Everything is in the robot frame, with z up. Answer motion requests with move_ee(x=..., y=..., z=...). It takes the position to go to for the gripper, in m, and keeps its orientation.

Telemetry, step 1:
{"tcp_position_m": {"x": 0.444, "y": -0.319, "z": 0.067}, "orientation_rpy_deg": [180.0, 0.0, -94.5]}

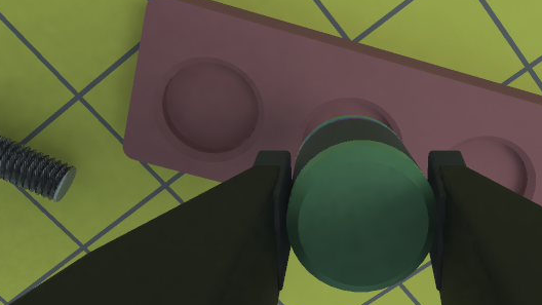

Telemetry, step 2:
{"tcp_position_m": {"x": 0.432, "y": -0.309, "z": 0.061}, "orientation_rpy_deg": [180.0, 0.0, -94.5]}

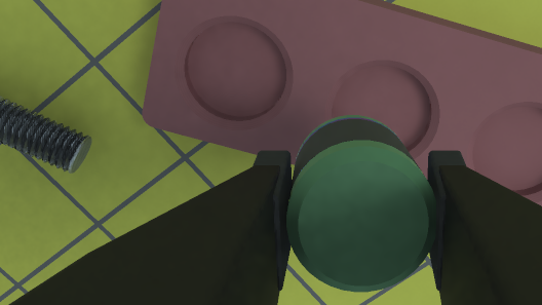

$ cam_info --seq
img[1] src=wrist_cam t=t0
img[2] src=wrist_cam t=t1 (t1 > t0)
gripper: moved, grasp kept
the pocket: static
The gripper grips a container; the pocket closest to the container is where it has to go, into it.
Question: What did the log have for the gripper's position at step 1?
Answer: {"x": 0.444, "y": -0.319, "z": 0.067}
